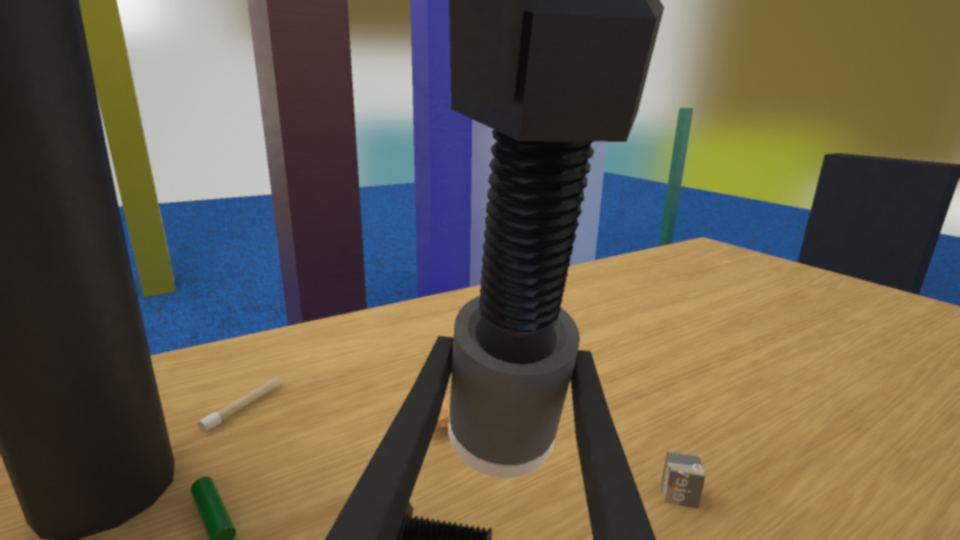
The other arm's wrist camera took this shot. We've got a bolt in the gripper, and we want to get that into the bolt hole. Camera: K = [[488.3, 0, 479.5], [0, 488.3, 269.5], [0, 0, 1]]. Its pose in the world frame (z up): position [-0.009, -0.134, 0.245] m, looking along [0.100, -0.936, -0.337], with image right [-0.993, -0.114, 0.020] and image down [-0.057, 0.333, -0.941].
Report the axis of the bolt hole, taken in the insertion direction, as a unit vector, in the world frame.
[0.08, -0.25, -0.96]
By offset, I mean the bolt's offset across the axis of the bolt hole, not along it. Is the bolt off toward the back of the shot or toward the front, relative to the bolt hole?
Toward the front
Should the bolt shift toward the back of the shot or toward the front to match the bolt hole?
Toward the back
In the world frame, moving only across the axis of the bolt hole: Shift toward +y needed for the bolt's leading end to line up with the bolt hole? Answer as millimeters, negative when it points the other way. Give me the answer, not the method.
-2.7
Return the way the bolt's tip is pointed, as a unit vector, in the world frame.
[0.08, -0.25, -0.96]
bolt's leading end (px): (518, 311)
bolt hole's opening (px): (517, 328)
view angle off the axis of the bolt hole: 49.0 deg
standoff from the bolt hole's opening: 7.9 mm
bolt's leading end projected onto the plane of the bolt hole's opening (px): (514, 335)
